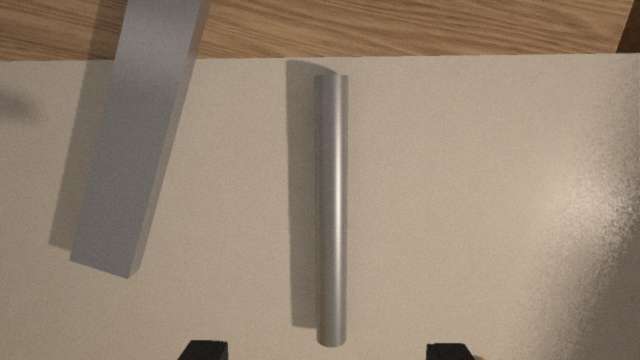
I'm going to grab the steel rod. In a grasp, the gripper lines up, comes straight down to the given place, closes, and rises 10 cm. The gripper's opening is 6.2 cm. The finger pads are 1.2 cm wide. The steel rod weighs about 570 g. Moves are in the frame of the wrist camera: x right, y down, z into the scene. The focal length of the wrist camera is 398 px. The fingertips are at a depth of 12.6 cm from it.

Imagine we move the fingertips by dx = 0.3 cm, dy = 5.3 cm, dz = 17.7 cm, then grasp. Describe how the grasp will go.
It swings in the fingers, since they grip too far from its center of mass.

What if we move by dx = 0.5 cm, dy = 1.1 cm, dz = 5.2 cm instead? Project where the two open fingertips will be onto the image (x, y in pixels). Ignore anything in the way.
(265, 329) and (404, 330)

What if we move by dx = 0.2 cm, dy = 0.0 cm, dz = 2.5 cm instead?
(249, 328) and (413, 330)

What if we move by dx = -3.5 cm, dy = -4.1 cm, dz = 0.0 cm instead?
(118, 228) and (314, 230)

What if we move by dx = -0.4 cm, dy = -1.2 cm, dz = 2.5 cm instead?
(233, 295) and (397, 297)

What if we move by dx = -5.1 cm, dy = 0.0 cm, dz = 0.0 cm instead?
(66, 357) and (261, 359)
